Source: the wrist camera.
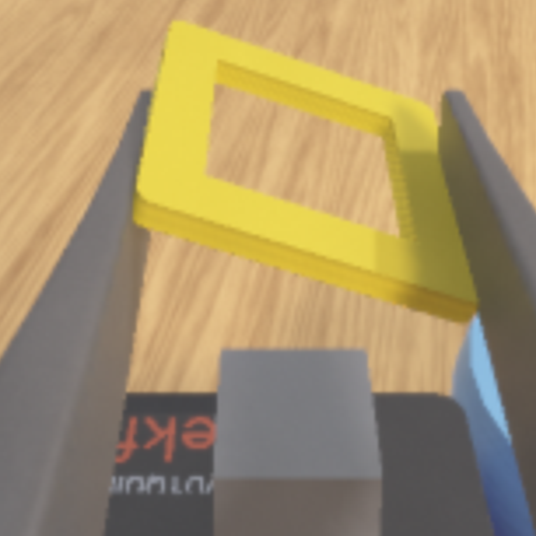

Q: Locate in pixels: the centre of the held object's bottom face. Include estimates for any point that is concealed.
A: (298, 165)
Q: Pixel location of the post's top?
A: (295, 408)
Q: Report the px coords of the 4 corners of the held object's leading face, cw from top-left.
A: (164, 38), (421, 124), (473, 330), (124, 223)
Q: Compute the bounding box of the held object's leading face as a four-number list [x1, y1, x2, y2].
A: [124, 38, 473, 330]
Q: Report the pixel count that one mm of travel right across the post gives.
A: 6.6
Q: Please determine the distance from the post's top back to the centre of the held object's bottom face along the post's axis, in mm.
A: 38.6 mm
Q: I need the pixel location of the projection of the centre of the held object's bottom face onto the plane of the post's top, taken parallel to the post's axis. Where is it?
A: (295, 373)
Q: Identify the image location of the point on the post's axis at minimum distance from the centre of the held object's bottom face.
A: (298, 193)
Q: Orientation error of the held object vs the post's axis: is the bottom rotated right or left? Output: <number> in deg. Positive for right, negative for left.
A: -21
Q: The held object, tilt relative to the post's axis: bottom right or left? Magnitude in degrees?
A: Left, 21°
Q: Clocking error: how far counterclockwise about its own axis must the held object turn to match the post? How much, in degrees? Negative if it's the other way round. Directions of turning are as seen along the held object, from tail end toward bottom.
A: 0
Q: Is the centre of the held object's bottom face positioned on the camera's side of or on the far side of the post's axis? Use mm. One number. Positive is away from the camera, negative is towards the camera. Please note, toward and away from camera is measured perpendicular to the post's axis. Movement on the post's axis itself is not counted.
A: +6.7
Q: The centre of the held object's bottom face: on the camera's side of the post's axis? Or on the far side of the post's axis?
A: Far side
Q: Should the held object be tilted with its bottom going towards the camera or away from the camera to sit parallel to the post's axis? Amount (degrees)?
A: Towards, 1°
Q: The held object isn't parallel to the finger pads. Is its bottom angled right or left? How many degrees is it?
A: Unclear from this view: somewhere between 47° left and 17° left. A closer look or another angle would help.
